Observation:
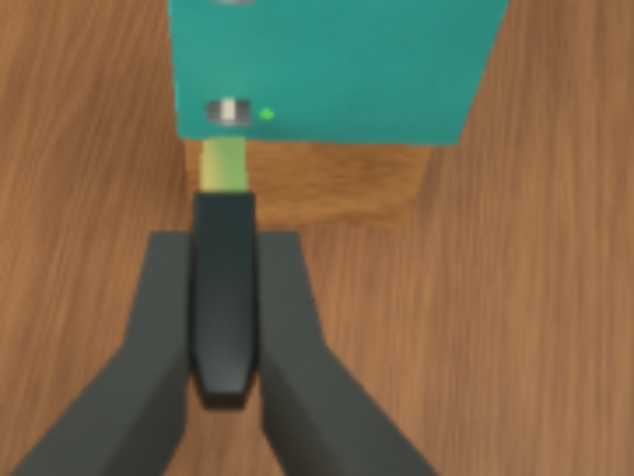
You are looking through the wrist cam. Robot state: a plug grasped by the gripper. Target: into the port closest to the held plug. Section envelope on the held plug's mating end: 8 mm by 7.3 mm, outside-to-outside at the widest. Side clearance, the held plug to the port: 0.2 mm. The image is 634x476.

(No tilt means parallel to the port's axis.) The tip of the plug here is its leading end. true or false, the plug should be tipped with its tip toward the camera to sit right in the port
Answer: true
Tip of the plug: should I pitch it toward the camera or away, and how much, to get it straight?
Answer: Toward, 7°
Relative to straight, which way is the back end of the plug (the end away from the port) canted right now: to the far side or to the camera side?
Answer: Camera side
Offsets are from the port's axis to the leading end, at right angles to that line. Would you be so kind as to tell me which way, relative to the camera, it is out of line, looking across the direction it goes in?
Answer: Away from the camera
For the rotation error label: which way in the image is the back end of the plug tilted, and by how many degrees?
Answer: Right, 2°
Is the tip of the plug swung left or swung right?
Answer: It's swung left.
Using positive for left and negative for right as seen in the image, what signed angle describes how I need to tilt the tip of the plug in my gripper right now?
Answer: -2°
